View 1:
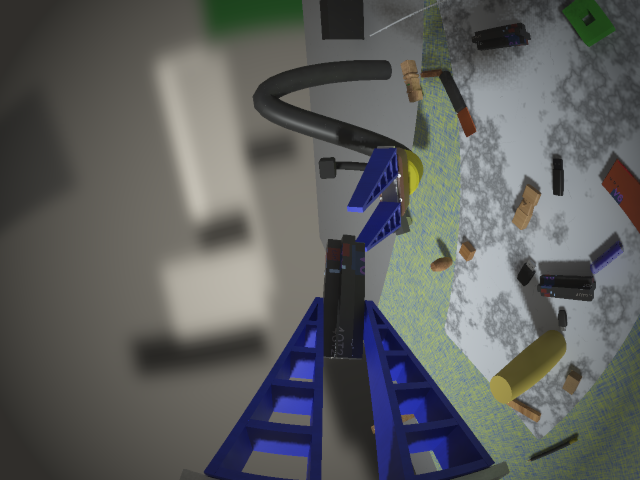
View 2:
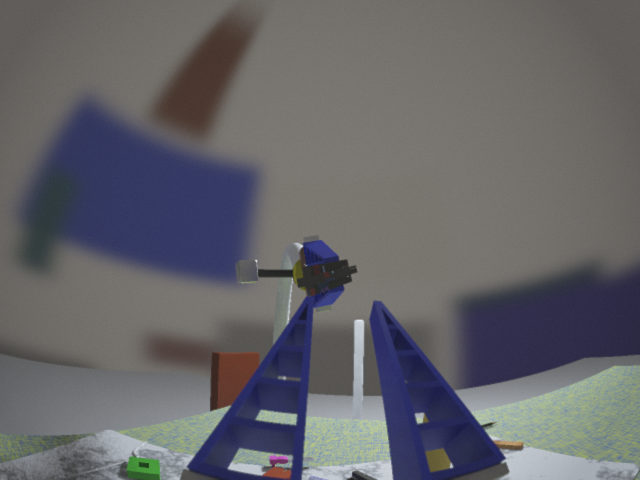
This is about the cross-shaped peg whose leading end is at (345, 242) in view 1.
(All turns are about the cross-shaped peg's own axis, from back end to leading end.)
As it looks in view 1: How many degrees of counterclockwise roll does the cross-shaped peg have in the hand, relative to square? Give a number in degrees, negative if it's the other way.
-3
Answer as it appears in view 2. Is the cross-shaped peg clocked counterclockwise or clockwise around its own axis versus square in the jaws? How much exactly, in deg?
counterclockwise, 3 deg
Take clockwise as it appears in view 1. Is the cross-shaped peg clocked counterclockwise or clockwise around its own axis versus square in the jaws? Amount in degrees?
clockwise, 3 deg
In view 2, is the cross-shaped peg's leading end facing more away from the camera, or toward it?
toward
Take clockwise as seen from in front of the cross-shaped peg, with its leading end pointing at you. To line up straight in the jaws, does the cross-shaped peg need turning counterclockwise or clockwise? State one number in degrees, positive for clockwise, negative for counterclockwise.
3
